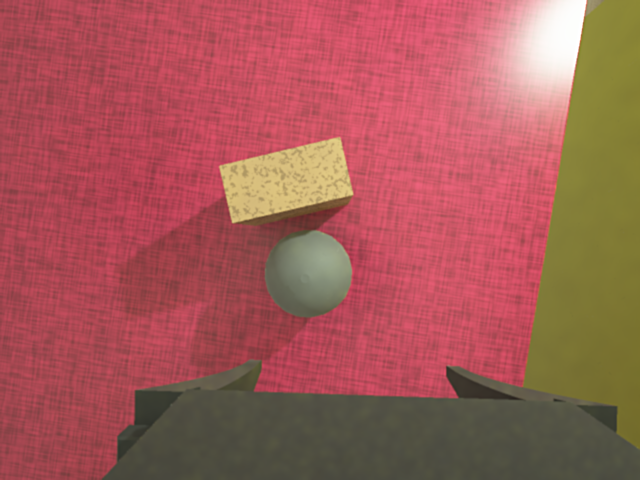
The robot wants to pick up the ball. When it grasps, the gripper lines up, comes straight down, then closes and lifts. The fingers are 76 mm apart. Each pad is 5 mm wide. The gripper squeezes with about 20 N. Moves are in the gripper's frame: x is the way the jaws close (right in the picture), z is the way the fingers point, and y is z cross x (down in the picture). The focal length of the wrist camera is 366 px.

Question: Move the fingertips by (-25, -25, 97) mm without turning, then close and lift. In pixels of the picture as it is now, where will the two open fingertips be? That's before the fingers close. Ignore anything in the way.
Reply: (253, 277) and (365, 280)

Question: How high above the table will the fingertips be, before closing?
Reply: 34 mm

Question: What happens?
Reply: It's held firmly, and lifts cleanly.
